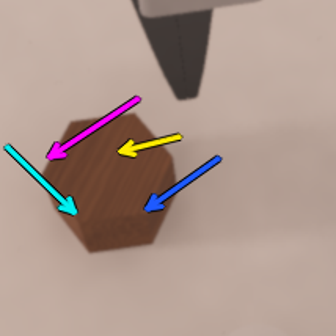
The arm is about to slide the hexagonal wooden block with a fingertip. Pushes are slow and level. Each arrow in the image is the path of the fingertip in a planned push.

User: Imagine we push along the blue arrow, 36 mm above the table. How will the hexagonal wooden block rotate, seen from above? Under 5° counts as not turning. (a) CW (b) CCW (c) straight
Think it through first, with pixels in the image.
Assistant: The push goes from (218, 158) to (147, 208).
In the image, it goes mostly left.
The center of mass is at (111, 183). Projected to the push's height, it's at (109, 172).
The push's line passes below the center of mass.
Pushing left, below the center of mass, turns it clockwise.
Answer: a
